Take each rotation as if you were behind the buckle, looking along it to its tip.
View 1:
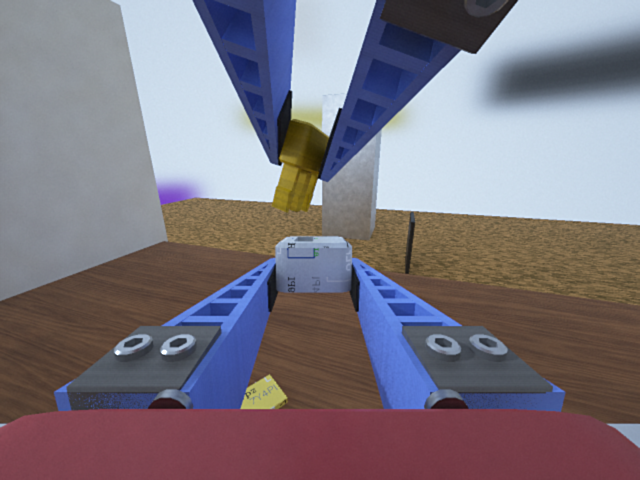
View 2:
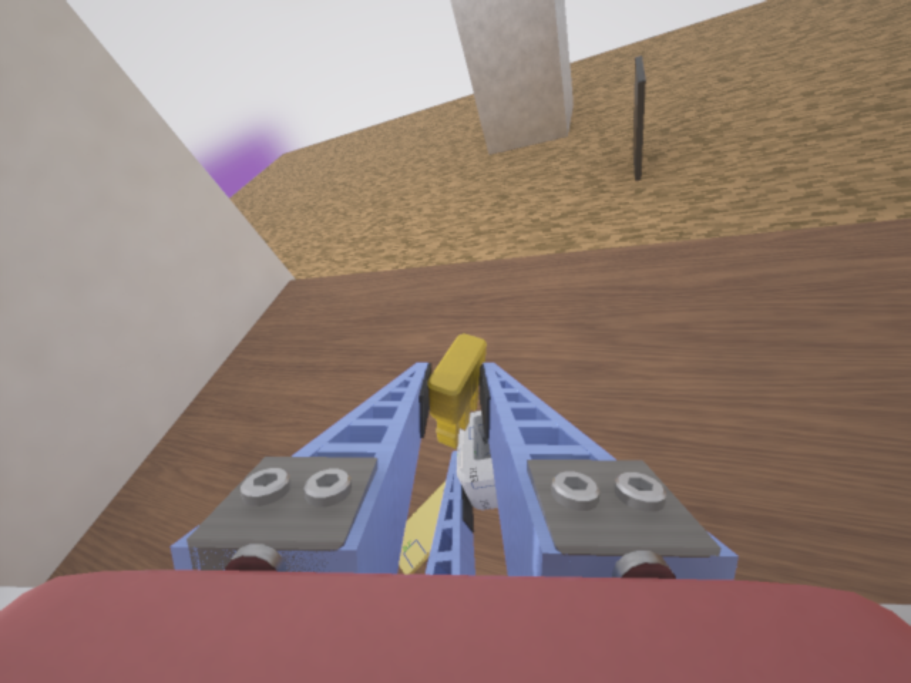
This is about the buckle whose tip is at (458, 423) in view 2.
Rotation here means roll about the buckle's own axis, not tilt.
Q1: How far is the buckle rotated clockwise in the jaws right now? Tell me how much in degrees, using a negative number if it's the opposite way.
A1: 24
